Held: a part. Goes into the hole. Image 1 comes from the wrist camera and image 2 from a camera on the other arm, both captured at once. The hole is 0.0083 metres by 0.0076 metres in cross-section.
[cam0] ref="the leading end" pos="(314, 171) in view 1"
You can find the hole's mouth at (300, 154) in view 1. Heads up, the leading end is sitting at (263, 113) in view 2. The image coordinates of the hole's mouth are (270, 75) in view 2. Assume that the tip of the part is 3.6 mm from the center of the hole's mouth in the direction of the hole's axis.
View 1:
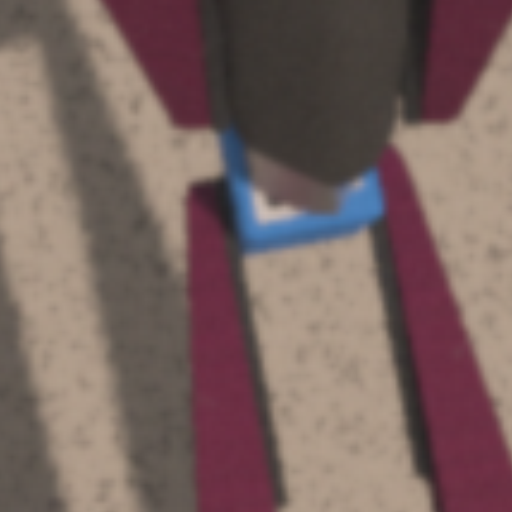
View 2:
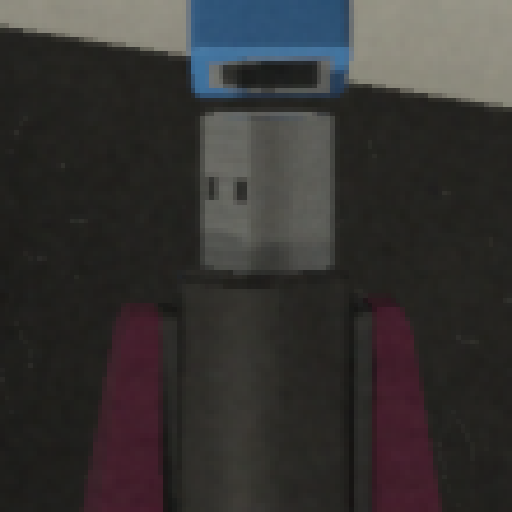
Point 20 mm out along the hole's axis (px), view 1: (312, 127)
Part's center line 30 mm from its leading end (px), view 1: (314, 18)
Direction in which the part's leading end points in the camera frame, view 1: [0.01, 0.42, 0.91]
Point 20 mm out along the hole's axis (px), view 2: (272, 332)
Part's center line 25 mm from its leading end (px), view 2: (263, 442)
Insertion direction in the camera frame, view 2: [0.00, -0.94, 0.34]
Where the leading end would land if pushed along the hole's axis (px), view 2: (262, 68)
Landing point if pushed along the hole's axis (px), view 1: (311, 175)
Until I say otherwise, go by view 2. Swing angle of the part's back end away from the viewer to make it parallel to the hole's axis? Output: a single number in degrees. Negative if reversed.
-16
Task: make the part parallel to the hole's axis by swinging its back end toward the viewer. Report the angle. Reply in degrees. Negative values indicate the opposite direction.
16
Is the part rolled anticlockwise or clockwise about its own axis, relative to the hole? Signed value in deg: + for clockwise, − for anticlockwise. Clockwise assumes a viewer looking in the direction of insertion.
39
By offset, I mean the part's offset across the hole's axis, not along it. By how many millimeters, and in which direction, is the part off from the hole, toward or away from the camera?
2.0 mm toward the camera
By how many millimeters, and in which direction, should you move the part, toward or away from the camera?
2.0 mm away from the camera
